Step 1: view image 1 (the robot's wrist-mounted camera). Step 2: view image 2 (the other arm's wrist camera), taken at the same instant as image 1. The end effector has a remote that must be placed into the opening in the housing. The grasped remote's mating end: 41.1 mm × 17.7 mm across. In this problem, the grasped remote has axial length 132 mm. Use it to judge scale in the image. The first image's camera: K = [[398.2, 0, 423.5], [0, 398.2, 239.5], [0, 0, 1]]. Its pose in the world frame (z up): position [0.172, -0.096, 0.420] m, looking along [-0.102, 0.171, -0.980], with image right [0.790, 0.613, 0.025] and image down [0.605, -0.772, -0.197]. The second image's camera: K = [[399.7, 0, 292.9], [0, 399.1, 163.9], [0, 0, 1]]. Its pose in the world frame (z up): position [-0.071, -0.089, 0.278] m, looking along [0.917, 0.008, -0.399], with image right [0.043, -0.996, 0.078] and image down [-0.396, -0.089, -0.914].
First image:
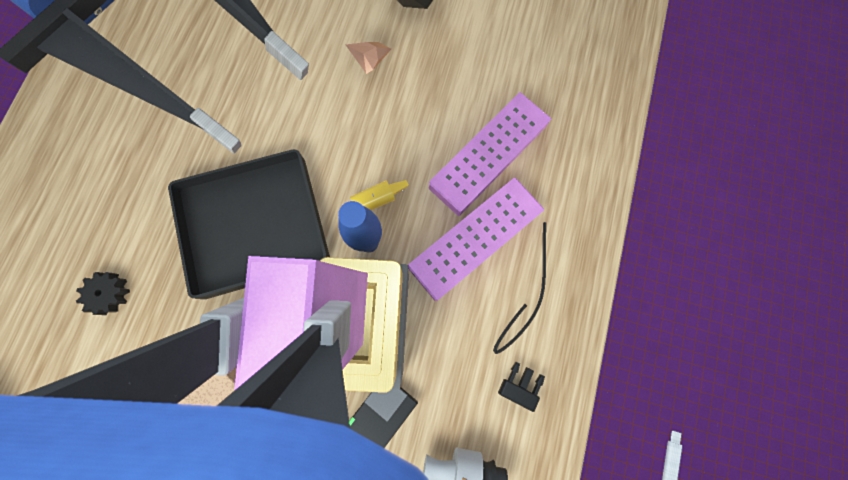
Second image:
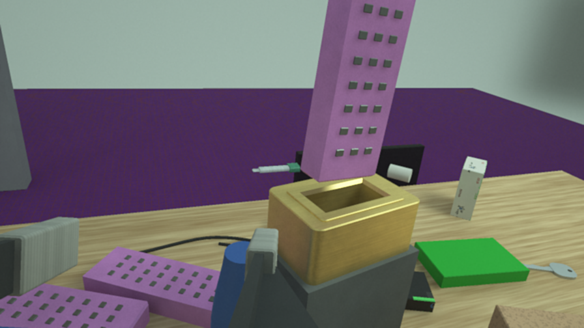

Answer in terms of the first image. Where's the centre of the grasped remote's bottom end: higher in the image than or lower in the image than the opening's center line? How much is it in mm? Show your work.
Tip at (350, 307), opening at (352, 321)
Gap along the axis ≈ 14.4 mm
Pushed straight in, it lands at (354, 308)
Its miss has a component of 13.5 px toward the top of the picture
Scale that way ≈ 1.65 px/mm
Offset = 13.5 / 1.65 = 8.2 mm
=> Higher, 8.2 mm

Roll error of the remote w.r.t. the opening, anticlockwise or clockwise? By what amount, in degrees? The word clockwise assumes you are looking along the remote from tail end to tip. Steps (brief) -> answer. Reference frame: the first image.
Across its tip, its midline runs from (348, 340) to (353, 274)
Matched to the opening, that would run from (348, 340) to (353, 274)
So it's rolled about 0°
=> 0°

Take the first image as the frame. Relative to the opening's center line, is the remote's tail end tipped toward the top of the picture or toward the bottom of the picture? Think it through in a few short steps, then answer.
Tip at (350, 307)
50 mm back along its center line: (334, 313)
If it were straight, that would be at (333, 303)
The difference has a component of 9.9 px toward the bottom of the picture
At about 2.21 px/mm, that's 9.9 / 2.21 = 4.5 mm
Its tail end leans asin(4.5 / 50) = 5° that way, so its tip points toward the top of the picture
=> Down
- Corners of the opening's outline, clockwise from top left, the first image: (338, 283), (373, 285), (367, 360), (331, 358)
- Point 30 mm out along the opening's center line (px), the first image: (344, 321)
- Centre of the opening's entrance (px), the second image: (345, 193)
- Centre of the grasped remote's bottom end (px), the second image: (337, 174)
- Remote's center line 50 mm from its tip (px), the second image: (355, 87)
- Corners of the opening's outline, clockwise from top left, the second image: (304, 193), (362, 179), (386, 194), (326, 210)
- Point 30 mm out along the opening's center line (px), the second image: (352, 147)
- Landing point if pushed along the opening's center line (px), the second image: (334, 196)

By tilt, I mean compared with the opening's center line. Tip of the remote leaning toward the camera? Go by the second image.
Yes

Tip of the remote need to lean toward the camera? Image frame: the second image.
No

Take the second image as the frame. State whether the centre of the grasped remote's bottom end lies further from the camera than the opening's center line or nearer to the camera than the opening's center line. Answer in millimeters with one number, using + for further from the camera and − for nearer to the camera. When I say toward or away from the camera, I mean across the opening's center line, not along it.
-5.4

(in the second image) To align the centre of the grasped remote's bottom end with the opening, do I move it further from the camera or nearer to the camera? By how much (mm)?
Further, 5.4 mm

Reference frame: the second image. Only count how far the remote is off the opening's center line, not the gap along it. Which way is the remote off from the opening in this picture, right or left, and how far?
Left, 6.2 mm

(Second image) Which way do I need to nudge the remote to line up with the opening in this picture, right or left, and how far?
Right, 6.2 mm
